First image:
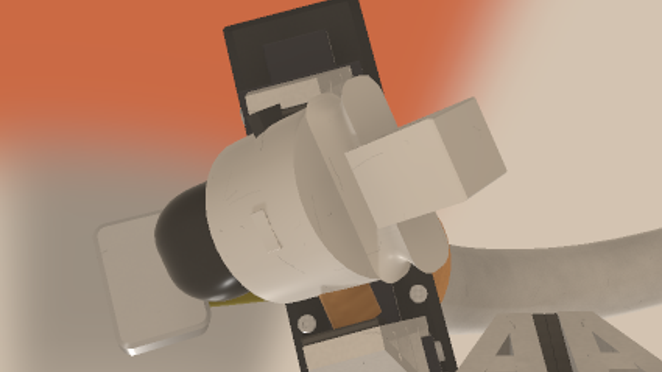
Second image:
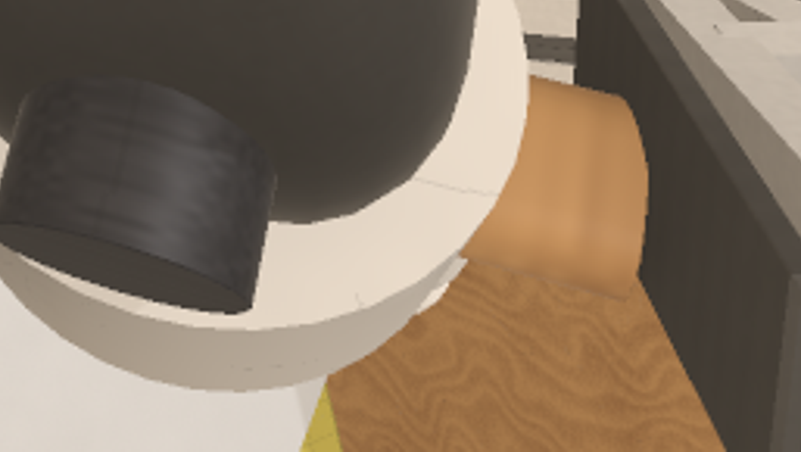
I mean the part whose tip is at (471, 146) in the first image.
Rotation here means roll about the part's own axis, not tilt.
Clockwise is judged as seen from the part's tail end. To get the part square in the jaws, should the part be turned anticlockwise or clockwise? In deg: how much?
17° anticlockwise
